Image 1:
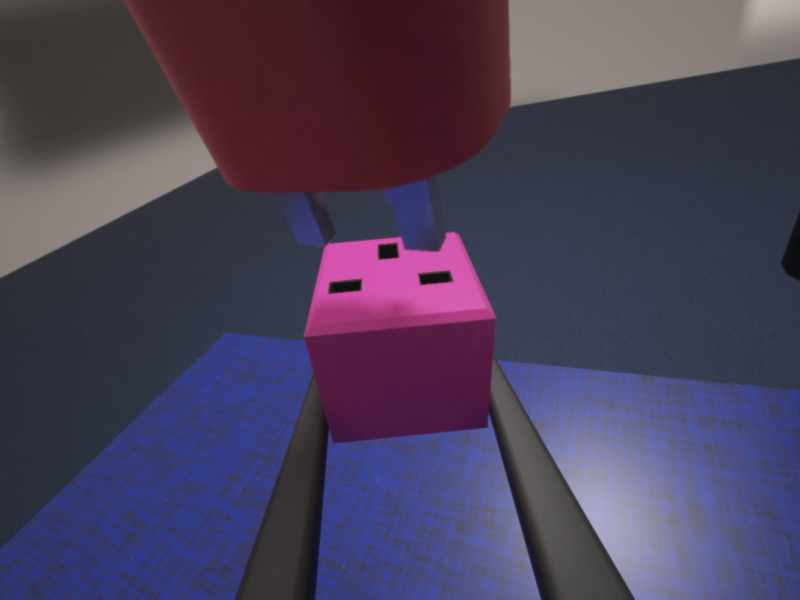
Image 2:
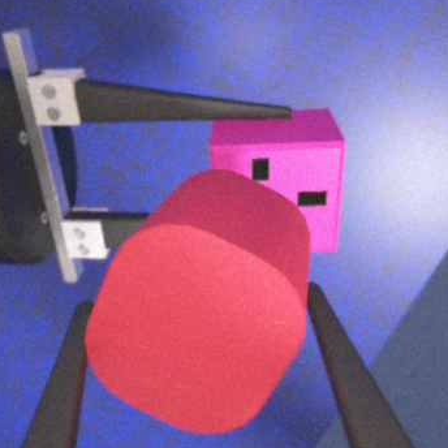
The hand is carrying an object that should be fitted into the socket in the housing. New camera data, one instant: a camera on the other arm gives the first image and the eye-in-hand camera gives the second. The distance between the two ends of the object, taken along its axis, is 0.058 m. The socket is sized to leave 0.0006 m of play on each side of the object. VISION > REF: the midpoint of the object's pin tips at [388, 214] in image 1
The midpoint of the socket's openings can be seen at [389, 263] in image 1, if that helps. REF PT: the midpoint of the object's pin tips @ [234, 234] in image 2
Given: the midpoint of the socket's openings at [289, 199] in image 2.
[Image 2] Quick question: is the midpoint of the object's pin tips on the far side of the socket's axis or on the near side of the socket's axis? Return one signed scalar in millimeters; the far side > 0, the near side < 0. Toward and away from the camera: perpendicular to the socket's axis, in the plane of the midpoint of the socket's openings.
0.0
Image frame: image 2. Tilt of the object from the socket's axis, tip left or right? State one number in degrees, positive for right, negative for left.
+8
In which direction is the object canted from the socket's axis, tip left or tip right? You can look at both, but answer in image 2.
right
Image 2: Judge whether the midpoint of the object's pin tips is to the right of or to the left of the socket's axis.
left
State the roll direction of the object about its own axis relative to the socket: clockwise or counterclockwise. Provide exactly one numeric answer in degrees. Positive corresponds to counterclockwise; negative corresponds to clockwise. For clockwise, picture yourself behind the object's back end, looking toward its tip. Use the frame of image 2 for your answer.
-26
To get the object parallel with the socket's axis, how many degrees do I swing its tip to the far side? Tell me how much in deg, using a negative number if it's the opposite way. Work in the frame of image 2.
-9
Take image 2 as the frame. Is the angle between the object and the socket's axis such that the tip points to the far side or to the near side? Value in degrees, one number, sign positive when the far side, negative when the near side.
+9
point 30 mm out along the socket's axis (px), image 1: [376, 143]
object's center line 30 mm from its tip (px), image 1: [339, 34]
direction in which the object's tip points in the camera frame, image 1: [0.21, 0.71, 0.67]
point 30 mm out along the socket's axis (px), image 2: [297, 246]
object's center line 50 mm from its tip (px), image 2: [196, 318]
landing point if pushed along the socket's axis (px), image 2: [235, 204]
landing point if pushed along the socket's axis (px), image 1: [397, 300]
